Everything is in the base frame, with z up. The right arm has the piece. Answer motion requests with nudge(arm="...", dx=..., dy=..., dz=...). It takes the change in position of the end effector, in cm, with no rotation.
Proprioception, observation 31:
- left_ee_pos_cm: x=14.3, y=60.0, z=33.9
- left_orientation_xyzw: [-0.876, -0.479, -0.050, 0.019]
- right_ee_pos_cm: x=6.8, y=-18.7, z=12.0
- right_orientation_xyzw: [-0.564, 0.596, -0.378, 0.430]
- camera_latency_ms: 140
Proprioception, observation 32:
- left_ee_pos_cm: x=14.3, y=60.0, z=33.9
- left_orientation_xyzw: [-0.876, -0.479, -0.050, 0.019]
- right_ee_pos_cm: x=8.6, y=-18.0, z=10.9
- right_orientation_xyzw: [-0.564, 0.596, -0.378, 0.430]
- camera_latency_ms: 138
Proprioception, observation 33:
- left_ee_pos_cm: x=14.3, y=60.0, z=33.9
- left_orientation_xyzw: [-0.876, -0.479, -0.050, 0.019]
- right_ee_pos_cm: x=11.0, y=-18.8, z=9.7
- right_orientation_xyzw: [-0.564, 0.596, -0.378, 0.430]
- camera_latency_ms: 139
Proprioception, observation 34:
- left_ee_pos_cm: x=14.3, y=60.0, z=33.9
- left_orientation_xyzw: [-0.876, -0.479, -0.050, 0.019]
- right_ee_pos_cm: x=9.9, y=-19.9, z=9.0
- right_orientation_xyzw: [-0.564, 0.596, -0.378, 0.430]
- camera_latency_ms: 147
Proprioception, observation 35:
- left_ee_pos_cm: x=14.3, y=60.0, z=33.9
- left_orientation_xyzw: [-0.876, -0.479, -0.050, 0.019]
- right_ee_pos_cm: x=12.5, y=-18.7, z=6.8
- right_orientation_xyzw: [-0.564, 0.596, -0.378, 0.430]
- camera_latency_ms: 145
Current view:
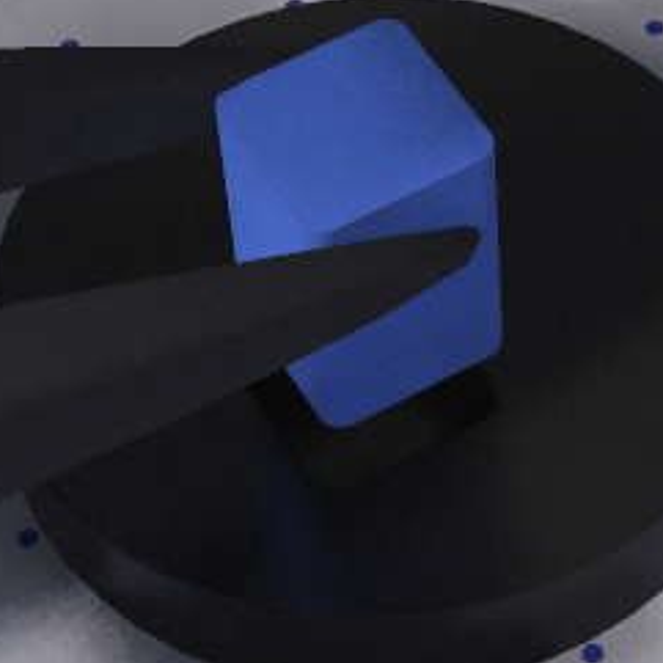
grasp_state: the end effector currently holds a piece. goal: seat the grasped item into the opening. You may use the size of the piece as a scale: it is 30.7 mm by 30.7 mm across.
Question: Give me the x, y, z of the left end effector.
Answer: x=14.3, y=60.0, z=33.9
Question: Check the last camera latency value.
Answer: 145 ms
